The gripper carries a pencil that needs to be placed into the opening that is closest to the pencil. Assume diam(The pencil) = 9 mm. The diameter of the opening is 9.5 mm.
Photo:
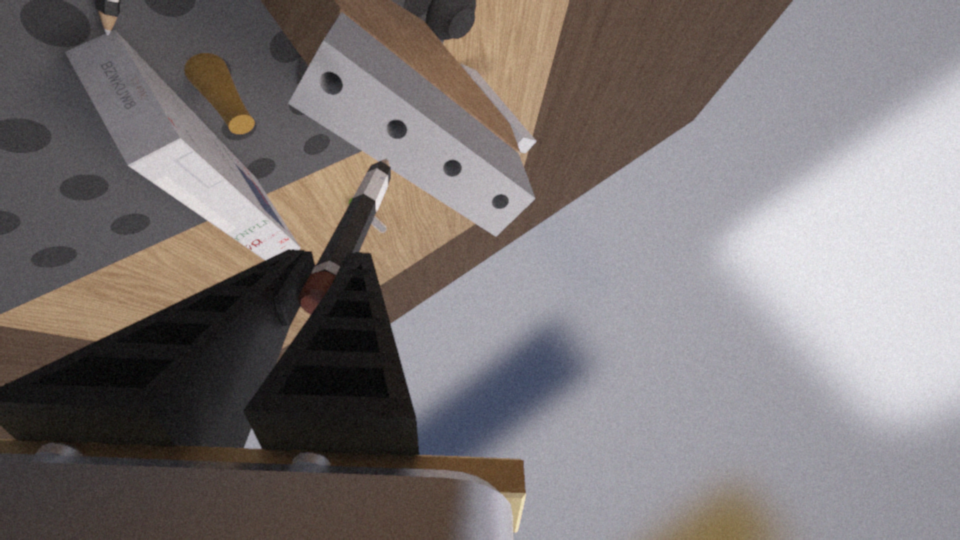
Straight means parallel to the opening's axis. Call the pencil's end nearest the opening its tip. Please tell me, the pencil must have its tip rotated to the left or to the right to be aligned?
To the left.
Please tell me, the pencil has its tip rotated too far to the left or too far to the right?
Too far to the right.
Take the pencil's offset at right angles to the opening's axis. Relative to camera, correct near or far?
Near
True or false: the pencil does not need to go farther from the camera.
True
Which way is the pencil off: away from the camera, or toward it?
away
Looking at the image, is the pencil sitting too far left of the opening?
Yes
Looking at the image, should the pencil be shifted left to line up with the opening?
No
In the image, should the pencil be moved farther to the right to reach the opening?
Yes
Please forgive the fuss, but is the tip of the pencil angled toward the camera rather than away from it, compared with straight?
No
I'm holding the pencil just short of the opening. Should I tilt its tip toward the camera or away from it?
Toward the camera.
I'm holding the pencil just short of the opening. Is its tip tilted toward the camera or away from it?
Away from the camera.
